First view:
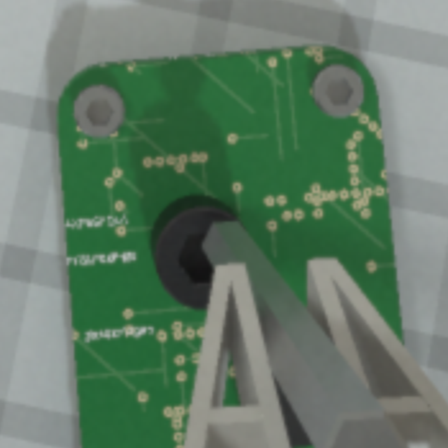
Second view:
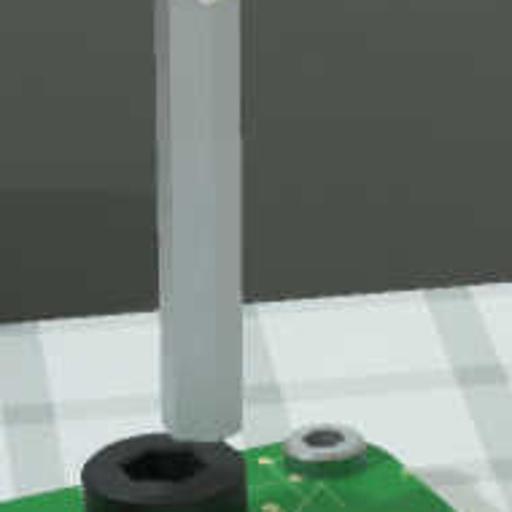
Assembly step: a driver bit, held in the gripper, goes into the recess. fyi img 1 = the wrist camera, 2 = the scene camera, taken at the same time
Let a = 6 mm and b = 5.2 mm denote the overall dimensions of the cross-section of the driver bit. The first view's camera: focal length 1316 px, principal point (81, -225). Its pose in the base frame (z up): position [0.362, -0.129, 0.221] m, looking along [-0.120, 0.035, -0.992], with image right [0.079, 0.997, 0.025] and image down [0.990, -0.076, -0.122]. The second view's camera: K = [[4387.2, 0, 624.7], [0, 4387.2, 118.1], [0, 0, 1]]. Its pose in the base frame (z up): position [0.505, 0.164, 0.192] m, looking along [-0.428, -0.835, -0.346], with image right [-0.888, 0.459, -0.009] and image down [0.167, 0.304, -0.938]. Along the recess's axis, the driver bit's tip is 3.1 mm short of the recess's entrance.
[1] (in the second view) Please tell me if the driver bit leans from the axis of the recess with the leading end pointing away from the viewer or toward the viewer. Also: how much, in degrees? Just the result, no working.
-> 0.9 deg toward
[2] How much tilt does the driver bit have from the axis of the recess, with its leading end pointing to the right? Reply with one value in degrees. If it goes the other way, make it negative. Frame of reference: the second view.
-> -1.8
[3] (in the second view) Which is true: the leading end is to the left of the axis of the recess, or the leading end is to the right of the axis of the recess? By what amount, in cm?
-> 0.29 cm right
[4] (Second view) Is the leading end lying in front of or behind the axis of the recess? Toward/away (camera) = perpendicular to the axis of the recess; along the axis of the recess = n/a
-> in front
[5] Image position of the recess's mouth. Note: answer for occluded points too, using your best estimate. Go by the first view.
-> (205, 259)
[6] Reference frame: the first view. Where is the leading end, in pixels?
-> (226, 244)
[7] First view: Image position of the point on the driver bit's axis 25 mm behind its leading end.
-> (258, 292)
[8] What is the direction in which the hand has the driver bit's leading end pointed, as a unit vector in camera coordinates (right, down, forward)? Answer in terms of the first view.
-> [-0.02, 0.16, 0.99]
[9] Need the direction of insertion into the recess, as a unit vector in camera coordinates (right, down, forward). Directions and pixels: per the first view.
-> [-0.03, 0.12, 0.99]
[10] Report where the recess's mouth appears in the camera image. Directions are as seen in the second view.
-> (163, 463)
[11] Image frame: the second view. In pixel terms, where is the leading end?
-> (202, 431)
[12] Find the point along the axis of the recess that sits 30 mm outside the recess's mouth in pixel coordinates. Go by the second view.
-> (144, 80)
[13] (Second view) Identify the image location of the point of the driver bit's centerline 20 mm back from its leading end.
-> (199, 174)
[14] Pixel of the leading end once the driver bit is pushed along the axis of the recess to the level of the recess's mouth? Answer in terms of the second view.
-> (203, 469)
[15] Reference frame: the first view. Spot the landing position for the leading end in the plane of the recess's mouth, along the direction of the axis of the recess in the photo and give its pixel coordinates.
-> (223, 238)
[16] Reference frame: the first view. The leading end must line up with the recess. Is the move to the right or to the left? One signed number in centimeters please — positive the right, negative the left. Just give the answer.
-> -0.22
